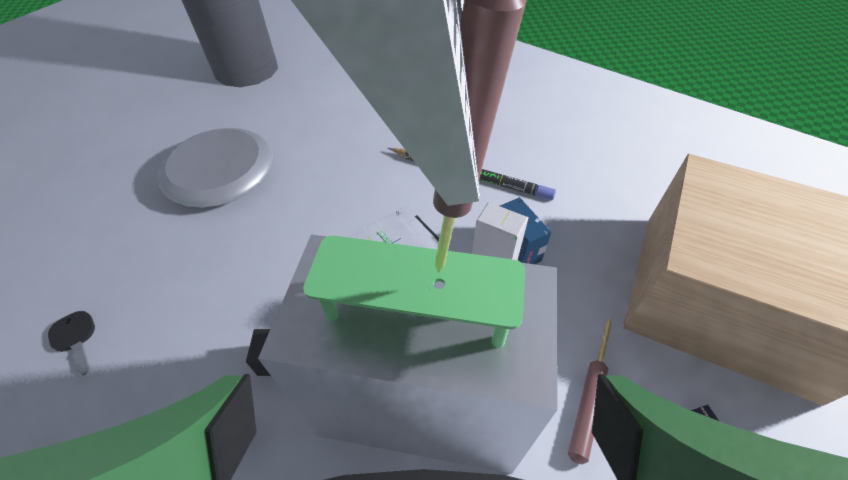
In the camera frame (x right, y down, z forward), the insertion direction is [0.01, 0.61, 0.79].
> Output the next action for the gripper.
Swing the grasped pin's tail end 5.8° left, pivoting on its tip. Shift the grasped pin 0.5 mm right. Then push it straight in.
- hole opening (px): [439, 283]
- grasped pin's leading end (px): [437, 272]
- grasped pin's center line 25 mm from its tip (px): [447, 225]
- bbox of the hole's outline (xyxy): [433, 278, 445, 289]
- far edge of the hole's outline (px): [439, 278]
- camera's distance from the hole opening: 15.5 cm
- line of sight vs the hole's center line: 32.3°
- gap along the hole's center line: 7.2 mm
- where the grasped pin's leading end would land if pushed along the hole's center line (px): [437, 283]
